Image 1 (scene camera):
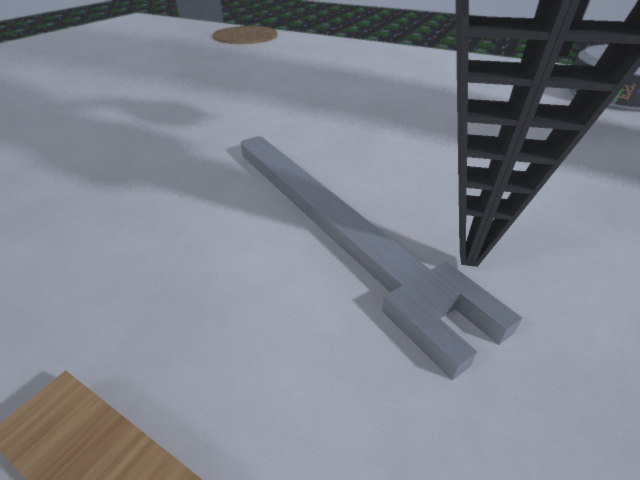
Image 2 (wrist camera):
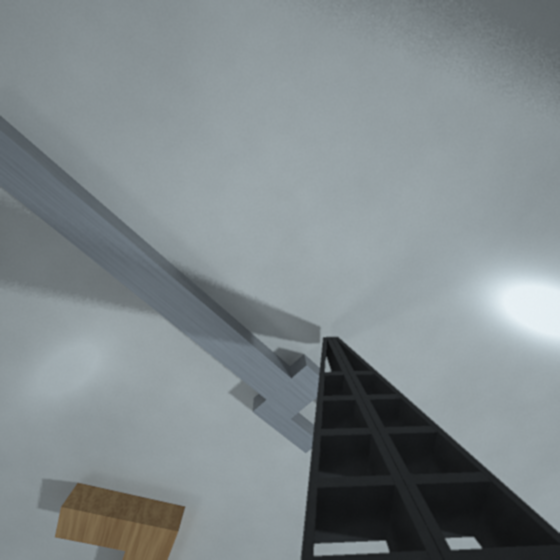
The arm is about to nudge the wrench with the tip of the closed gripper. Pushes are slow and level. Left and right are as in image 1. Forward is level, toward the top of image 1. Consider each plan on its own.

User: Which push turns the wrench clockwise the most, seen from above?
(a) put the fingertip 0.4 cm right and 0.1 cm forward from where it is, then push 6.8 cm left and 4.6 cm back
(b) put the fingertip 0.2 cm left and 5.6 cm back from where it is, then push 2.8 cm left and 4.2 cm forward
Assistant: (a)
